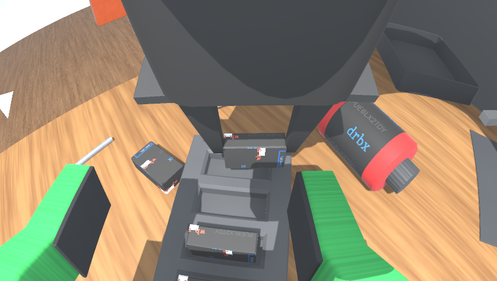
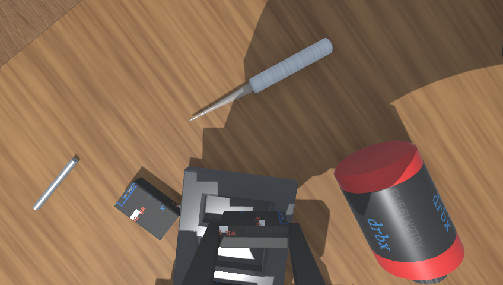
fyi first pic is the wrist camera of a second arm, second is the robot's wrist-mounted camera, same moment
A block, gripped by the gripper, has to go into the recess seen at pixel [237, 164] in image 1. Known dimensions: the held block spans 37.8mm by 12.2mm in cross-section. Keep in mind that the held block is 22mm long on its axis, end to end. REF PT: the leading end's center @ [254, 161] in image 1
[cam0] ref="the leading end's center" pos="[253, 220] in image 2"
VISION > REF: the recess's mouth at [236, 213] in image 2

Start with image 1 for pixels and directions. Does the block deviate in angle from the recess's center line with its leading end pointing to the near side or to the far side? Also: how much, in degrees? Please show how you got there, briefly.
If it were straight, the block would be seen about 36° from end-on
It's seen about 36° from end-on
Its rear end leans 36 - 36 = 0°
=> 0°

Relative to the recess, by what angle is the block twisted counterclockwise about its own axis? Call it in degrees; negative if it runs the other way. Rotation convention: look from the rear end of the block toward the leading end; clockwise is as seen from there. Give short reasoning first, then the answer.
Across its leading end, its midline runs from [227, 161] to [281, 160]
Matched to the recess, that would run from [227, 158] to [281, 163]
So it's rolled about 7° counterclockwise
=> 7

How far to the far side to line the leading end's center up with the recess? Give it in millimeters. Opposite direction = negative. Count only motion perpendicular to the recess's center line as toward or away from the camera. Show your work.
Image 1: leading end at [254, 161], recess at [237, 164]
Image 2: leading end at [253, 220], recess at [236, 213]
Let g be the gap along the axis, d the offset away from image 1's camera, and s the offset to the right in image 1
s ≈ 11.5 mm
In image 1 it looks 1.4 mm out along the axis: 0.59 g + 0.81 d - 0.04 s = 1.4
In image 2 it looks 1.7 mm out along the axis: 0.39 g - 0.9 d - 0.18 s = 1.7
Solving: g = 5.6 mm, d = -1.8 mm
=> 1.8
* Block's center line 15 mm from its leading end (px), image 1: [254, 146]
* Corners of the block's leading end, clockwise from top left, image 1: [227, 155], [280, 154], [281, 167], [226, 167]
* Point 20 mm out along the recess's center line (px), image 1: [236, 145]
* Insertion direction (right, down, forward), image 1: [0.01, 0.66, 0.75]
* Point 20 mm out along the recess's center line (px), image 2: [233, 228]
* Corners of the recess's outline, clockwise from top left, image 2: [204, 196], [271, 204], [267, 231], [201, 223]
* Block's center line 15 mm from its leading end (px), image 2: [253, 231]
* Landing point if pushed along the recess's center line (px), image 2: [253, 216]
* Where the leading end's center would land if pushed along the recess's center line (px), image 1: [254, 166]
